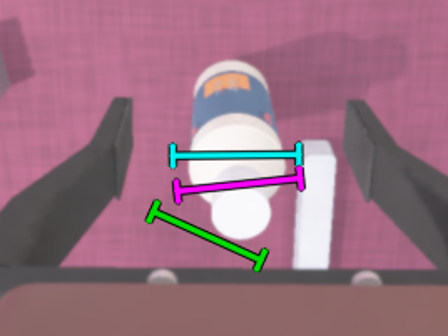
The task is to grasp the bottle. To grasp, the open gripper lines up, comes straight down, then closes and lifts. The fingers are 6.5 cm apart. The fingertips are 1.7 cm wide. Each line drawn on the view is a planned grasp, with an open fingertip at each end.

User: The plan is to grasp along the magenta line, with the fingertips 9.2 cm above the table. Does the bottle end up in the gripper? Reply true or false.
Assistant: true
